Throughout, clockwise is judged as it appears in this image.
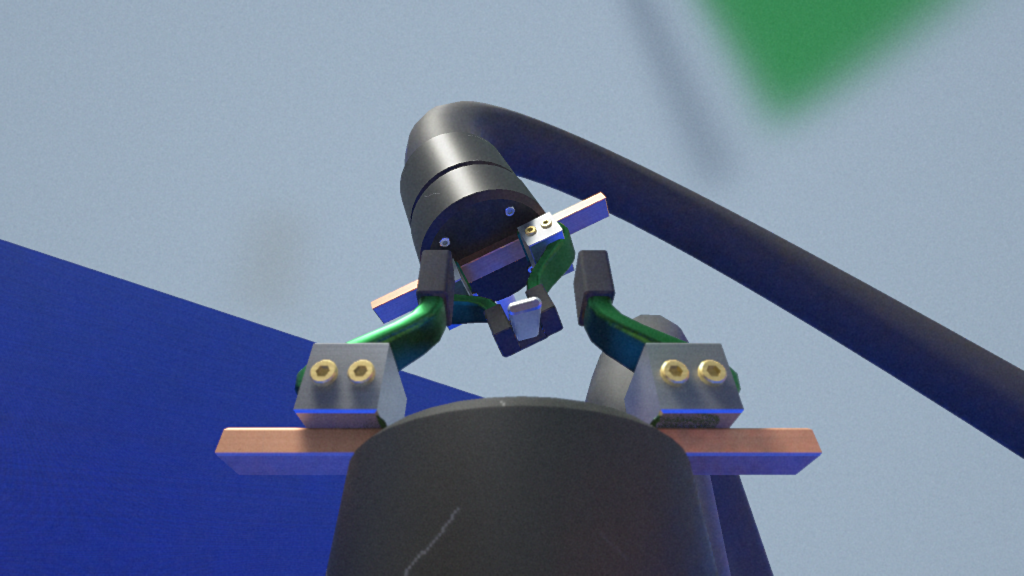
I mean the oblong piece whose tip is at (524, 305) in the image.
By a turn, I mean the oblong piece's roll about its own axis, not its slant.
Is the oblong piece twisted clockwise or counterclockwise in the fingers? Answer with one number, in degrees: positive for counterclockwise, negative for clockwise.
-11
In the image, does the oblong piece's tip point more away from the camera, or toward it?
Toward
